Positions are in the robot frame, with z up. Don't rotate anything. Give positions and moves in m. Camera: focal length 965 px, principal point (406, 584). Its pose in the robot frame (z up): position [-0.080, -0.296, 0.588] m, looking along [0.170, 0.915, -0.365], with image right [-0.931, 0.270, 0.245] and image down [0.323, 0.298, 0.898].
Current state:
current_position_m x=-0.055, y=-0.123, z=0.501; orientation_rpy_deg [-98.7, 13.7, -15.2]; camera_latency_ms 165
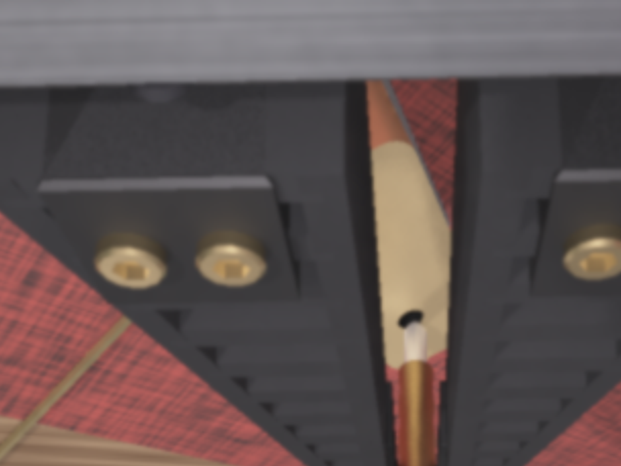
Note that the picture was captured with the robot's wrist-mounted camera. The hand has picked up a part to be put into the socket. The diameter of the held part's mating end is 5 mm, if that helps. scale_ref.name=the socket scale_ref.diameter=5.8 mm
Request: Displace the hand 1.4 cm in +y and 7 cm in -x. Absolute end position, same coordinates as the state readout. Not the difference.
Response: x=-0.125, y=-0.109, z=0.501

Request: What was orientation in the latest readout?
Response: [-98.7, 13.7, -15.2]

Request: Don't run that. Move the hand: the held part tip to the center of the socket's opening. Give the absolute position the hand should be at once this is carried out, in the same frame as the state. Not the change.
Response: x=-0.055, y=-0.125, z=0.500
